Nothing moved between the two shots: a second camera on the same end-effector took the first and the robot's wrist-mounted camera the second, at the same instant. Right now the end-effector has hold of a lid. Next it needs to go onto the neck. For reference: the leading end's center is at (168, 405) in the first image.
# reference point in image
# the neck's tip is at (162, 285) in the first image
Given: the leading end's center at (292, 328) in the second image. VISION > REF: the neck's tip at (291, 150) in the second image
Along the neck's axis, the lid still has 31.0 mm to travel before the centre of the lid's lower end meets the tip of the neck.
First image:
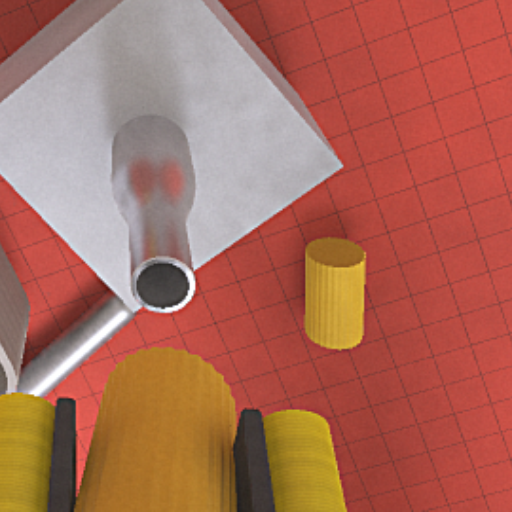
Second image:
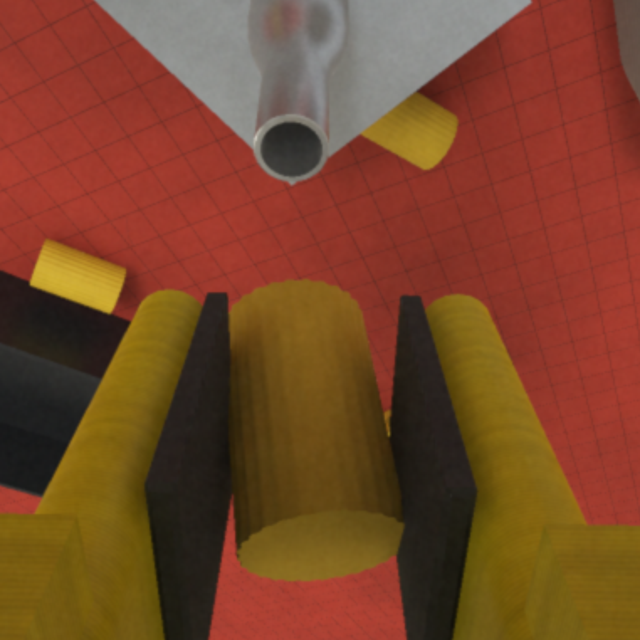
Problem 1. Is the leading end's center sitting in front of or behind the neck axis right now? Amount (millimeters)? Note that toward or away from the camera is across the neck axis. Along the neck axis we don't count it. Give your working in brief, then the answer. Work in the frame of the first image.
The first image: leading end at (168, 405), neck at (162, 285)
The second image: leading end at (292, 328), neck at (291, 150)
Let g be the gap along the axis, d the offset away from the first image's camera, and s the offset to the right in the first image
s ≈ -0.7 mm
In the first image it looks 14.2 mm out along the axis: 0.55 g + 0.83 d = 14.2
In the second image it looks 19.5 mm out along the axis: 0.54 g - 0.83 d + 0.15 s = 19.5
Solving: g = 31.0 mm, d = -3.4 mm
Final answer: In front, 3.4 mm
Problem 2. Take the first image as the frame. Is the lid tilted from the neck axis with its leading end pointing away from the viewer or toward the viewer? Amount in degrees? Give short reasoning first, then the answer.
If it were straight, the lid would be seen about 41° from end-on
It's seen about 36° from end-on
Its back end leans 41 - 36 = 5° toward the viewer, so its leading end points away from the viewer
Final answer: Away, 5 degrees
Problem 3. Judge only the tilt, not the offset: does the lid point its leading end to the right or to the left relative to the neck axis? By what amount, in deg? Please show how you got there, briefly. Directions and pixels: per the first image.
Leading end at (168, 405)
10 mm back along its center line: (161, 463)
If it were straight, that would be at (173, 470)
The difference has a component of 11.4 px to the left
At about 9.0 px/mm, that's 11.4 / 9.0 = 1.3 mm
Its back end leans asin(1.3 / 10) = 7° that way, so its leading end points to the right
Final answer: Right, 7 degrees
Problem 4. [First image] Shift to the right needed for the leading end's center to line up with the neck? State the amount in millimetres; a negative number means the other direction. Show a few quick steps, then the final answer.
Leading end at (168, 405), neck at (162, 285)
Gap along the axis ≈ 31.0 mm
Pushed straight on, it lands at (156, 267)
Its miss has a component of 4.2 px to the left
Scale that way ≈ 6.2 px/mm
Offset = 4.2 / 6.2 = 0.7 mm
Final answer: 0.7
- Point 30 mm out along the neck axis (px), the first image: (175, 422)
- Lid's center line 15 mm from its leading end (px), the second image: (308, 440)
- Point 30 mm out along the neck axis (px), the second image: (282, 300)
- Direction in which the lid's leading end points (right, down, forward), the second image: [-0.12, -0.81, 0.57]
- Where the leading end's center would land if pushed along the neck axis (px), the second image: (299, 171)
